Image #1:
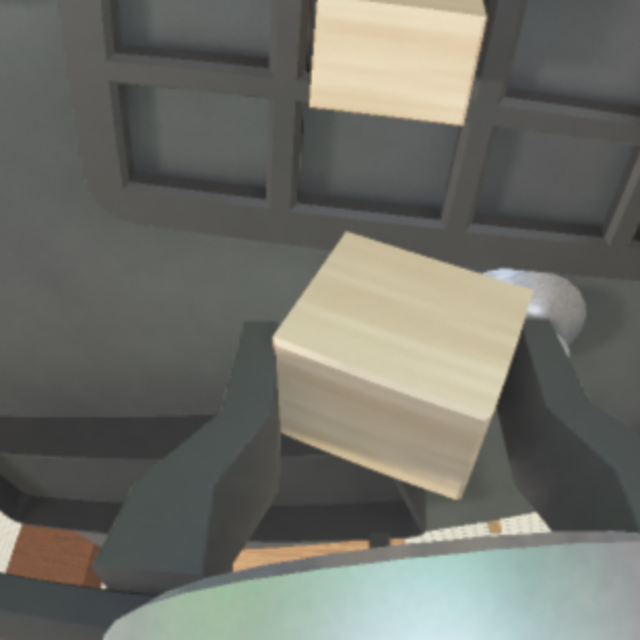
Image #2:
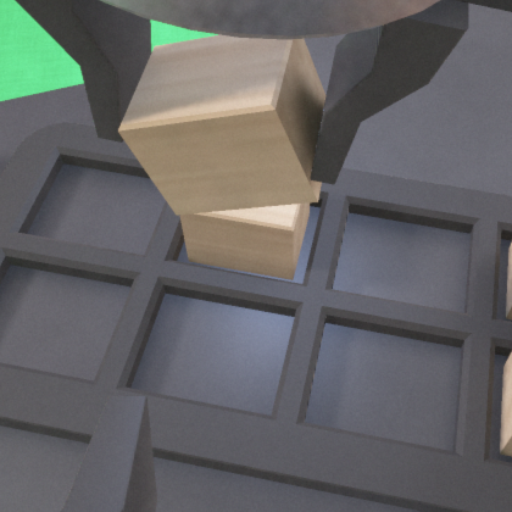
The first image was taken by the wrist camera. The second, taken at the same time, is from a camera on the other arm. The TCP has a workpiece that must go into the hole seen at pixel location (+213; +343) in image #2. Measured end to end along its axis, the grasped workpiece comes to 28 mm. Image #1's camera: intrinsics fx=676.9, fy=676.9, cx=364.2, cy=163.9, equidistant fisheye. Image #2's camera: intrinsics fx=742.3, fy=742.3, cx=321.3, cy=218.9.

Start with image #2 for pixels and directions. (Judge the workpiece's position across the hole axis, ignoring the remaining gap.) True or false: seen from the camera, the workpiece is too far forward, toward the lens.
False
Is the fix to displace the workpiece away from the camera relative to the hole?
No
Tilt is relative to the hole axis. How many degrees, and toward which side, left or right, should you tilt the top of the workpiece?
18.2 degrees, right
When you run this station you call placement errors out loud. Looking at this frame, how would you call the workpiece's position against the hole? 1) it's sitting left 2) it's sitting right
2
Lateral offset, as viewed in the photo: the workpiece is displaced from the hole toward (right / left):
Right
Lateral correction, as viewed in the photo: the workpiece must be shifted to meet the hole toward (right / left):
Left
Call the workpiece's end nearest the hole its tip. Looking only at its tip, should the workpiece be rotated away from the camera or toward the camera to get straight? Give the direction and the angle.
Away from the camera, 7.4°
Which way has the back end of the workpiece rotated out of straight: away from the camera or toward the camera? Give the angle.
Away from the camera, 7.4°
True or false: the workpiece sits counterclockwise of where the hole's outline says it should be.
True.
